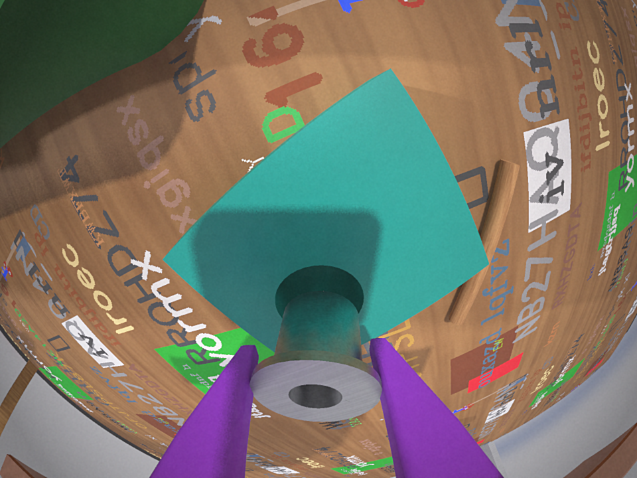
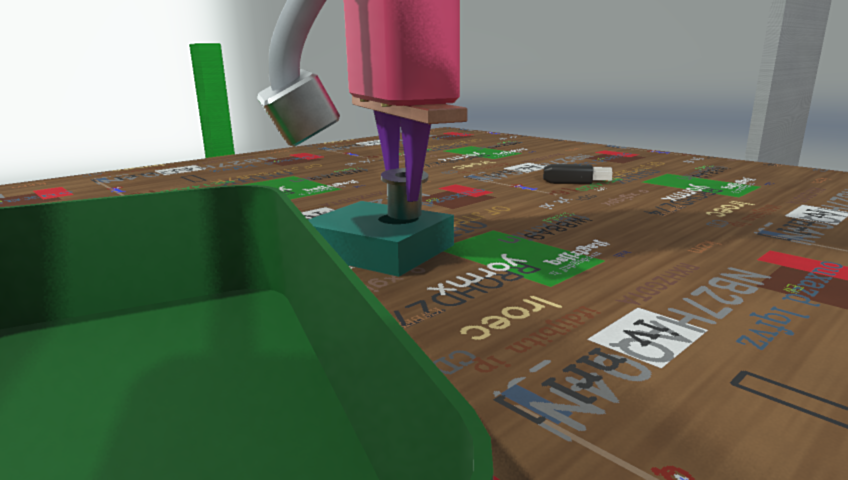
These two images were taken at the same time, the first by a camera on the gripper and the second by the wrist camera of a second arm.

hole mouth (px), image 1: x=319, y=302
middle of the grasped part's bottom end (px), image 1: x=320, y=319
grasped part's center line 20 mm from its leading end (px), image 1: x=315, y=391
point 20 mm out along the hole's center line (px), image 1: x=324, y=371
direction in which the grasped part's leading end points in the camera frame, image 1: [0.06, -0.45, 0.89]
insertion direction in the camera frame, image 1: [-0.04, -0.45, 0.89]
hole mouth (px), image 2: x=398, y=218
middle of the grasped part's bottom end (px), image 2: x=404, y=213
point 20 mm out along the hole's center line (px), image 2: x=397, y=181
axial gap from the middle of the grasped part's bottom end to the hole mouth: 2 mm
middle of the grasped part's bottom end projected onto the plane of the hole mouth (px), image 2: x=404, y=217
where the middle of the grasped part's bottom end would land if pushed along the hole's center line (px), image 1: x=320, y=313
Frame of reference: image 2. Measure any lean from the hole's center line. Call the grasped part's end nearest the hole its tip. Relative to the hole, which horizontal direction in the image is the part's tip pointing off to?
Left
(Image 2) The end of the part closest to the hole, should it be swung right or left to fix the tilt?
It should be swung right.
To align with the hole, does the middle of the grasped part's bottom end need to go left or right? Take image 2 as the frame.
left
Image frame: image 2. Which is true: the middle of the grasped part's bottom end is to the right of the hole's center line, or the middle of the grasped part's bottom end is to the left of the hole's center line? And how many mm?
right, 3 mm
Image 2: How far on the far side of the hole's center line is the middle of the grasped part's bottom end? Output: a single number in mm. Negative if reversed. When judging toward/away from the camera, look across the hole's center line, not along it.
1
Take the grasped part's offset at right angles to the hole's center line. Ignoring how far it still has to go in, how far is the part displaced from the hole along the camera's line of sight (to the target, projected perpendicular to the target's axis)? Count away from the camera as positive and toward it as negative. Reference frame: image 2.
+1 mm
